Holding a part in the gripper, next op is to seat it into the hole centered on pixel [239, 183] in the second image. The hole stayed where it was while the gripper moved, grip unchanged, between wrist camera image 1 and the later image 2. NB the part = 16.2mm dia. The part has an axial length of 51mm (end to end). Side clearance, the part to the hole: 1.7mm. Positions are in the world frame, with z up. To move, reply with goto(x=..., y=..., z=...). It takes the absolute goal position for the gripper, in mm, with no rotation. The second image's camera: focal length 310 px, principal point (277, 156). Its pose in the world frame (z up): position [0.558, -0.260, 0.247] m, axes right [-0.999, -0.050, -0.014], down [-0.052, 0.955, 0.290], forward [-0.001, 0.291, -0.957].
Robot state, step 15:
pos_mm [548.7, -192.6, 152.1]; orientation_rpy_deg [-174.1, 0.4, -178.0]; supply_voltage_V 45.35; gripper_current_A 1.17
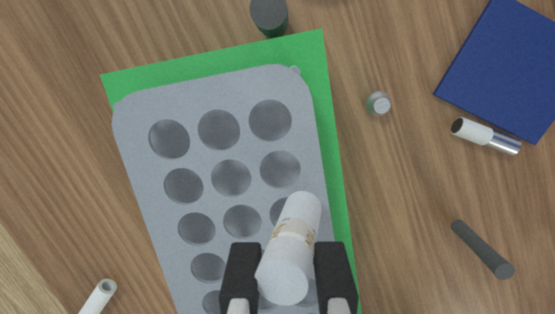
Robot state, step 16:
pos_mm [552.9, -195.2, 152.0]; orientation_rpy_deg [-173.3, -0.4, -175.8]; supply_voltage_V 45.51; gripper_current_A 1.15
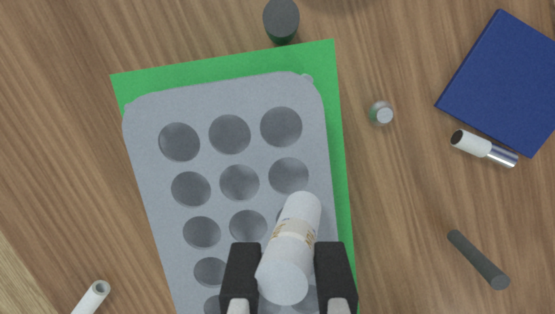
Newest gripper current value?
1.15 A
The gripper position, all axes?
[552.9, -195.2, 152.0]
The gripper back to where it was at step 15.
goto(x=548.7, y=-192.6, z=152.1)
